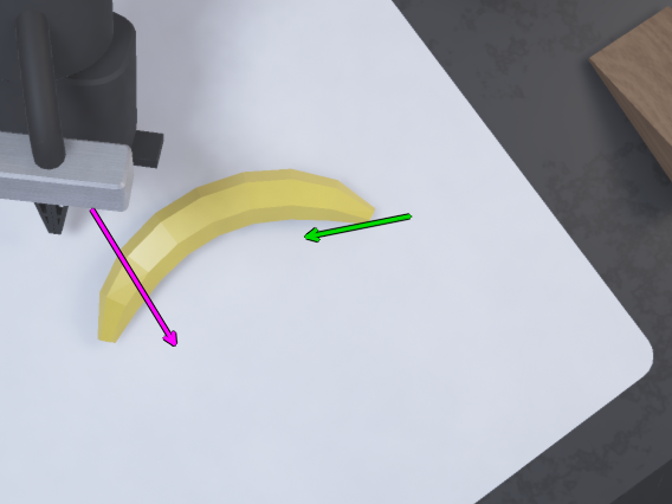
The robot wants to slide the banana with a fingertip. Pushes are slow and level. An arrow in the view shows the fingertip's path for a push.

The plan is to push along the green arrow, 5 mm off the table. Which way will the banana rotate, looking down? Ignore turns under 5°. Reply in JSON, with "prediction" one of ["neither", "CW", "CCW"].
{"prediction": "neither"}
